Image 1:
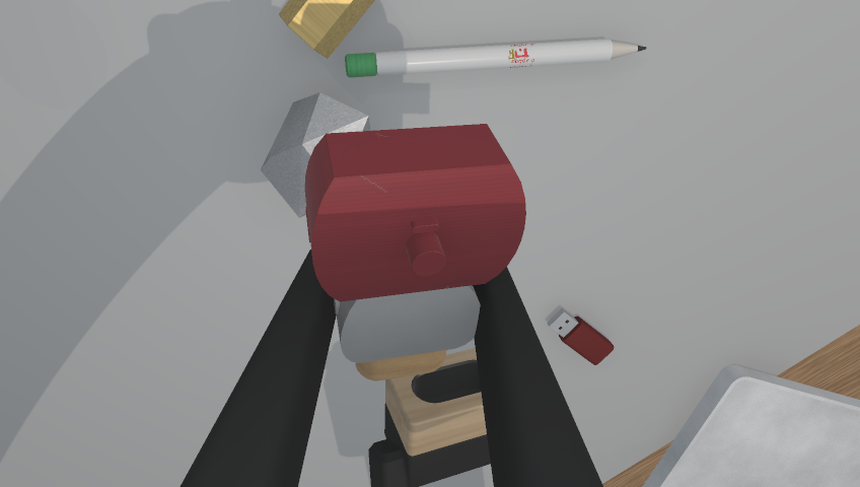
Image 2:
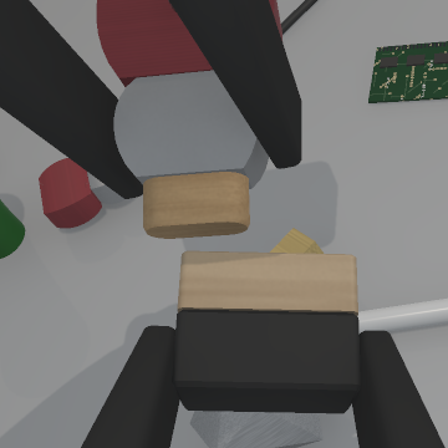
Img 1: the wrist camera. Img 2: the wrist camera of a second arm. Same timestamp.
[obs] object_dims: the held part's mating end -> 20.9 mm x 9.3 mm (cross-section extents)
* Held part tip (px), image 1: (400, 360)
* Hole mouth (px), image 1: (455, 380)
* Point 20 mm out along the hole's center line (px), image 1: (462, 316)
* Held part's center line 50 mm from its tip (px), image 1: (414, 185)
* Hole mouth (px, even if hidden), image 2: (268, 274)
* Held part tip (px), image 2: (196, 230)
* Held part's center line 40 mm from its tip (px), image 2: (193, 42)
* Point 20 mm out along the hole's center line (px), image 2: (270, 182)
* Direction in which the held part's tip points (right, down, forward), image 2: [0.04, 0.98, -0.18]
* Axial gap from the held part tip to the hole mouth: 10 mm
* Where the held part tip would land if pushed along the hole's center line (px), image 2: (193, 275)
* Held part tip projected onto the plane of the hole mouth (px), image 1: (399, 390)
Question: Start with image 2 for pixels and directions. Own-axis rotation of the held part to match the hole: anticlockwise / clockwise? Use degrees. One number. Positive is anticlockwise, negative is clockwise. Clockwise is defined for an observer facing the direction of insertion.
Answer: 7.6
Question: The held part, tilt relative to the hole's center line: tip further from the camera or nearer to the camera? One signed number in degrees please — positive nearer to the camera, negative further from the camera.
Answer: -11.6
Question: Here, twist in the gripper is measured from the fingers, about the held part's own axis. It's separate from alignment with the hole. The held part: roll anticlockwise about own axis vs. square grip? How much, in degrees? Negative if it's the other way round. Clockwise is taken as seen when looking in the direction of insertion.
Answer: 13.7
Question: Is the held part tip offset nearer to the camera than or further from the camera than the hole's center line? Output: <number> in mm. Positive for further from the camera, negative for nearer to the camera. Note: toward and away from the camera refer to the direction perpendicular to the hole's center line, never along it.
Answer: 2
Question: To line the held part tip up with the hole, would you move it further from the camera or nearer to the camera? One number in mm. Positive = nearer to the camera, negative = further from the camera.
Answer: 2
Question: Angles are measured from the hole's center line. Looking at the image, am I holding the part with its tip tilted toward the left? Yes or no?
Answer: No
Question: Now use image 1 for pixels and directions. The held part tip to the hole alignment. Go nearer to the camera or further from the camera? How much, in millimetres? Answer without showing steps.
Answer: Further, 5 mm
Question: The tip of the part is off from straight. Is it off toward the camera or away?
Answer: away
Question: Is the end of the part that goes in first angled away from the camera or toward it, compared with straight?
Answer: away
